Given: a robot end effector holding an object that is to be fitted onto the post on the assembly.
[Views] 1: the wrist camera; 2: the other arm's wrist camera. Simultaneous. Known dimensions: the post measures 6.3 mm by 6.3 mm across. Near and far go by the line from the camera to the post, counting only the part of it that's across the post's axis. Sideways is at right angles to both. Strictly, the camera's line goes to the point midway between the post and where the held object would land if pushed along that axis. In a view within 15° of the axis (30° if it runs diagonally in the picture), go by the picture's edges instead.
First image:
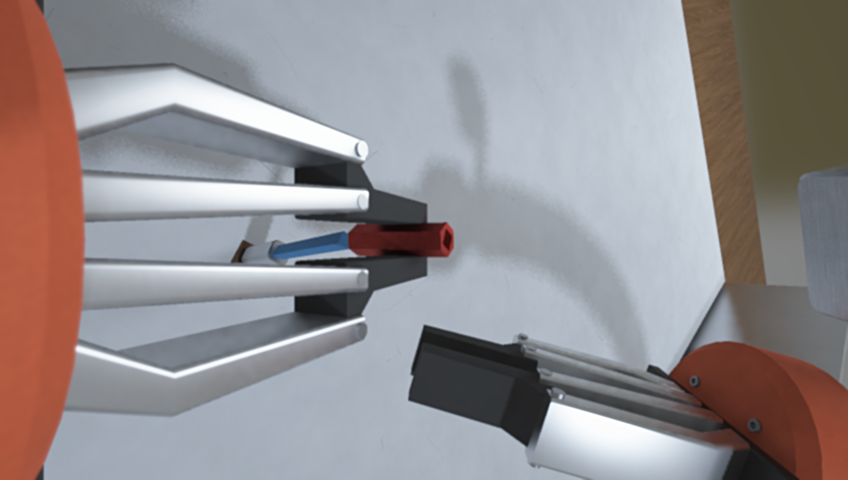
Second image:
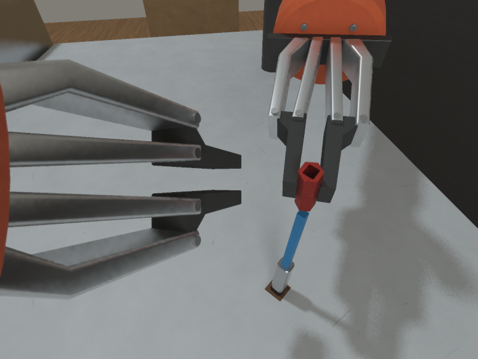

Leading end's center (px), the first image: (356, 239)
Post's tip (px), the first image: (346, 240)
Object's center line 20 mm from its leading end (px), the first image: (396, 239)
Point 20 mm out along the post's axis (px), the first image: (372, 235)
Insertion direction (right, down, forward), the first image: [-0.67, 0.10, 0.73]
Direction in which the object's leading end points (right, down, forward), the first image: [-0.88, 0.00, 0.47]
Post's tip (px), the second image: (303, 213)
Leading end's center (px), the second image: (304, 203)
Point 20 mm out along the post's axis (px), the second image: (309, 193)
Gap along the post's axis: 9.3 mm
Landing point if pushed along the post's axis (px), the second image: (301, 211)
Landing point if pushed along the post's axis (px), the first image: (344, 242)

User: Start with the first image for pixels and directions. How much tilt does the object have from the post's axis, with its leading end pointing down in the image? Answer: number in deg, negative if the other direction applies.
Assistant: -8

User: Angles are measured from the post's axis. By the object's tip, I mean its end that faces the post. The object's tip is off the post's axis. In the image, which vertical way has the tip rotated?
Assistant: Up

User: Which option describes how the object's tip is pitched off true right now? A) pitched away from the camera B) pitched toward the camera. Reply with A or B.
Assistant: B

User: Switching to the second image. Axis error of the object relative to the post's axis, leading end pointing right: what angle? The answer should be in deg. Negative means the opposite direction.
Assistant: 2

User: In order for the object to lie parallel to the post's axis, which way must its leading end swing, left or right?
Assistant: Left
